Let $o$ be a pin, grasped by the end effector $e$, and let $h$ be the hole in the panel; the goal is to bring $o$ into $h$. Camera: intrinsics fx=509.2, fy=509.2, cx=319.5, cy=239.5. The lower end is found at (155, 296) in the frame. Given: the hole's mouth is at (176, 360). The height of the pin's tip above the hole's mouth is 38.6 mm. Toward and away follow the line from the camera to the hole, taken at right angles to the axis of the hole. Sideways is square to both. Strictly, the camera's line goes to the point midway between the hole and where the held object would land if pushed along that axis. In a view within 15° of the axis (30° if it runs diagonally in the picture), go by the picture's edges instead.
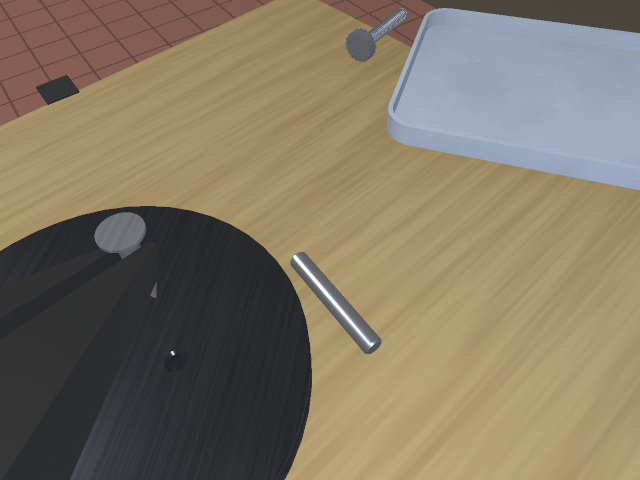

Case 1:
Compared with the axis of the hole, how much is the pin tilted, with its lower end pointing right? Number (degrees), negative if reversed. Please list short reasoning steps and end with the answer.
Lower end at (155, 296)
30 mm back along its center line: (121, 234)
If it were straight, that would be at (121, 234)
The difference has a component of 0.0 px right
At about 4.13 px/mm, that's 0.0 / 4.13 = 0.0 mm
Its rear end leans asin(0.0 / 30) = 0° that way
Answer: 0
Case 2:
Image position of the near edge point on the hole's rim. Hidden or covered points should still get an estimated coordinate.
(180, 367)
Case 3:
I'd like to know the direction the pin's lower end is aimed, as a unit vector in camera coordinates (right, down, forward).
[0.03, 0.62, 0.78]
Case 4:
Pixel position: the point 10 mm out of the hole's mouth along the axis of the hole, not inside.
(169, 347)
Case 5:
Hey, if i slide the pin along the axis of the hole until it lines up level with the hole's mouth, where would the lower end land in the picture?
(185, 353)
